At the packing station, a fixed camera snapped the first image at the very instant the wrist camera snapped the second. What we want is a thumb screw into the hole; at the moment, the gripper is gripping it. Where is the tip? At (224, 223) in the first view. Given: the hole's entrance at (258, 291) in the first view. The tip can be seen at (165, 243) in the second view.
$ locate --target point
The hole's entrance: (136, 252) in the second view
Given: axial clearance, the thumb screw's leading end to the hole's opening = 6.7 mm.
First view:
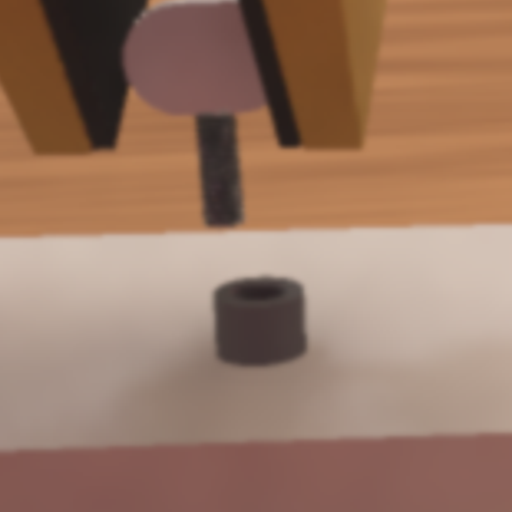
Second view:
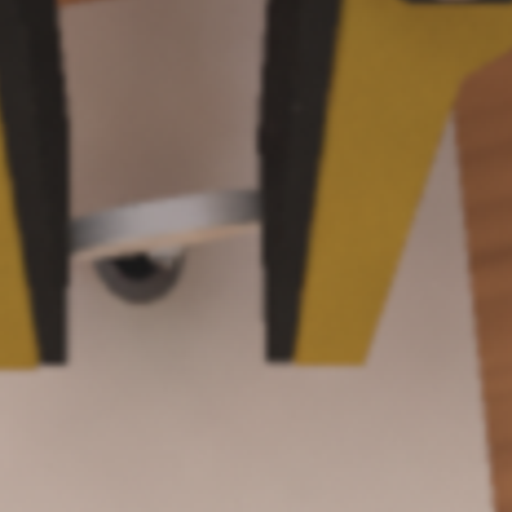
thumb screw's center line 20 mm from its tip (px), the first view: (206, 13)
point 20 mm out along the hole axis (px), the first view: (249, 84)
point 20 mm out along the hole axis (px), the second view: (122, 226)
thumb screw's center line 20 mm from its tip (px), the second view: (165, 219)
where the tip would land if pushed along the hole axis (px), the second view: (168, 251)
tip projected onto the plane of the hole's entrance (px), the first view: (227, 290)

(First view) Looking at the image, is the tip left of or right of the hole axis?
left

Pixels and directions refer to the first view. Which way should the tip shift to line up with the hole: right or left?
right

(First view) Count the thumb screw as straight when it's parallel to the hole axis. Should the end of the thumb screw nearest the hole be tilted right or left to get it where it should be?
left

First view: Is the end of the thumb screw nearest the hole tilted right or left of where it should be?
right

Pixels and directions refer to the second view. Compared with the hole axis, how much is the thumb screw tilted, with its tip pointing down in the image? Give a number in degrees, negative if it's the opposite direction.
-1
